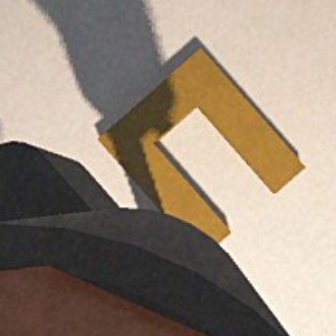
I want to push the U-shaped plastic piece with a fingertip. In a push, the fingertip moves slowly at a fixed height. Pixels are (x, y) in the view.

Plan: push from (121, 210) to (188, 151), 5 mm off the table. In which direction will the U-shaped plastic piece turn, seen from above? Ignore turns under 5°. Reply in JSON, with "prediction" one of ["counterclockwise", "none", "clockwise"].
{"prediction": "none"}
